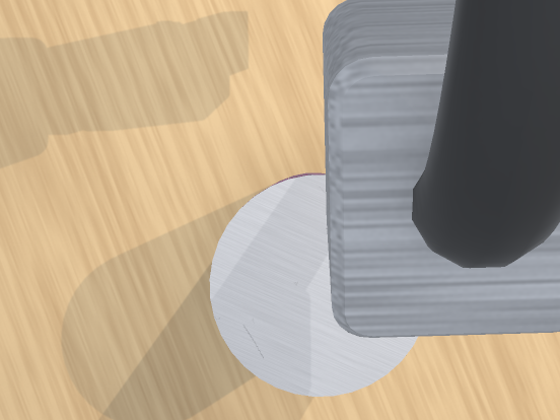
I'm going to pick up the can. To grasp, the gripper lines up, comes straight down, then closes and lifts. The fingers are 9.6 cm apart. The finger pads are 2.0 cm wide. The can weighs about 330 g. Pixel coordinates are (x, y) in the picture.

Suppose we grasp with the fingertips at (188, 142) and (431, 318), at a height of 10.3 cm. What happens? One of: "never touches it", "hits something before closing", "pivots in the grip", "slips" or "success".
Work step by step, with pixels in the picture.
Way in: clear.
The fingers overlap it by 1.9 cm from their tips.
Width at the pads: 6.7 cm
Once gripped, the pads press on it about 5° from head-on.
Weight: about 330 g
Center of mass: (316, 263), 1.1 cm horizontally from the middle of where it's gripped
The pads can hold that.
Answer: success
